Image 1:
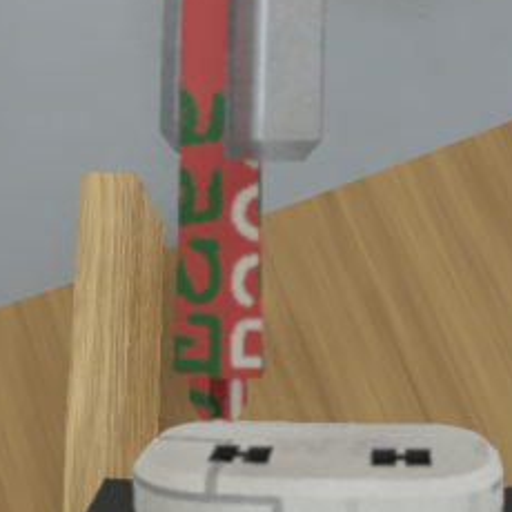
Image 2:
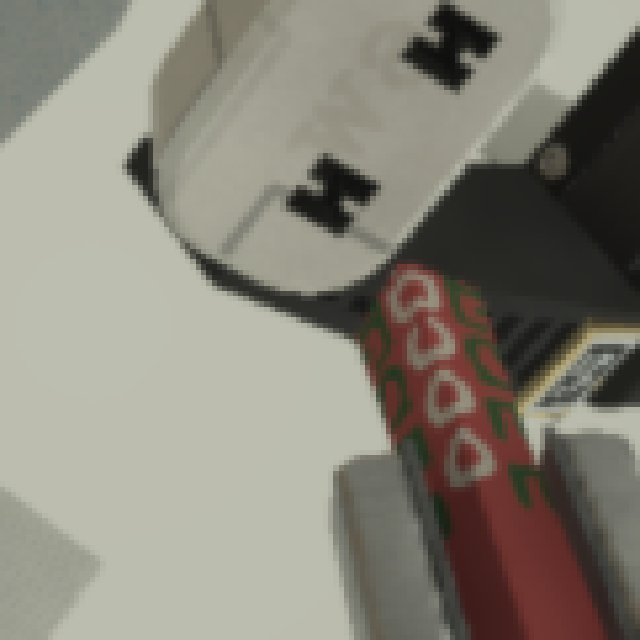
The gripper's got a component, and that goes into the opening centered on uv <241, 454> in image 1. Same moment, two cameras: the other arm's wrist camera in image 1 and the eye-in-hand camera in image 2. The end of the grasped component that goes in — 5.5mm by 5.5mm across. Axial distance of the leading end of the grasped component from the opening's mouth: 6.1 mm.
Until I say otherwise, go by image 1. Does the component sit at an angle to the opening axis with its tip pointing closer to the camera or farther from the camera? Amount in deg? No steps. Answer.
Farther, 1 deg
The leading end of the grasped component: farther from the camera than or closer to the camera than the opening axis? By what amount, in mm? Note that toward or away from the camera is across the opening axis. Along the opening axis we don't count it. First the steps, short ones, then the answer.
Image 1: tip at x=218, y=417, opening at x=241, y=454
Image 2: tip at x=405, y=282, opening at x=332, y=196
Let g be the gap along the axis, d the offset away from image 1's camera, and s the offset to the right in image 1
s ≈ -2.2 mm
In image 1 it looks 3.6 mm out along the axis: 0.95 g + 0.3 d = 3.6
In image 2 it looks 4.2 mm across the axis (right is positive): -0.77 d + 0.64 s = 4.2
Solving: g = 6.1 mm, d = -7.3 mm
Final answer: Closer, 7.3 mm
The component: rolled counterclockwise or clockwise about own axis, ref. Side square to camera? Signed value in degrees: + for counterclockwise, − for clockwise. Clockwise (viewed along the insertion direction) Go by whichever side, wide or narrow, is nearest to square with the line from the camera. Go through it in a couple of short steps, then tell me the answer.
Across its tip, its midline runs from x=203, y=417 to x=234, y=418
Square to the camera, that would run from x=203, y=417 to x=234, y=417
So it's rolled about 1° clockwise
Final answer: -1
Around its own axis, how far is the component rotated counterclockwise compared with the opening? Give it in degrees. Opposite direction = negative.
8
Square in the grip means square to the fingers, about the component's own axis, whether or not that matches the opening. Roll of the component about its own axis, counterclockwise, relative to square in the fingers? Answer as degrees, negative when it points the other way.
-29
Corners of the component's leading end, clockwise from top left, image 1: x=203, y=413, x=234, y=413, x=234, y=422, x=202, y=421
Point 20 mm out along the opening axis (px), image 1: x=238, y=268
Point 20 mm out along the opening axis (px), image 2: x=368, y=337
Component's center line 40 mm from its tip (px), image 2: x=520, y=634
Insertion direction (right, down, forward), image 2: [-0.01, -0.59, 0.81]
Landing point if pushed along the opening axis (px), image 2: x=393, y=242
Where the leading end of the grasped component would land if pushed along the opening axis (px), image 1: x=220, y=475
